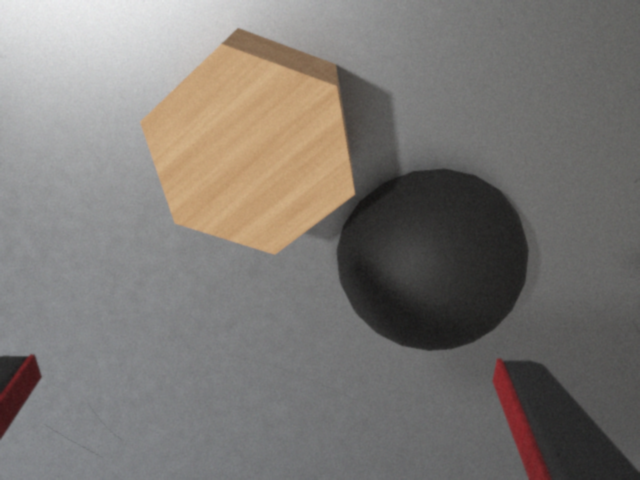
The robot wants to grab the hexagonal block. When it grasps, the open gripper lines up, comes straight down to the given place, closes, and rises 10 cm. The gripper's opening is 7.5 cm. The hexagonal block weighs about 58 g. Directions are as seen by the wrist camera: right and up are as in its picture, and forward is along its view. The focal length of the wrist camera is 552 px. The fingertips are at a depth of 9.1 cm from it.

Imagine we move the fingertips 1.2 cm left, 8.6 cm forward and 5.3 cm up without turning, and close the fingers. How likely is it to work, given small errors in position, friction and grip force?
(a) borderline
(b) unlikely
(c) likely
c

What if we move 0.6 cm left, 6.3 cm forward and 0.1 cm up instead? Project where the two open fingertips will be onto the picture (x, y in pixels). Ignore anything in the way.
(132, 309) and (400, 311)

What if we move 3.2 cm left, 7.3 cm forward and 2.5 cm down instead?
(55, 394) and (308, 396)

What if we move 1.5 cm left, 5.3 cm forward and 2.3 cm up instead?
(86, 230) and (372, 232)

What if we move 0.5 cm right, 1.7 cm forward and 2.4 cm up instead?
(110, 224) and (493, 226)
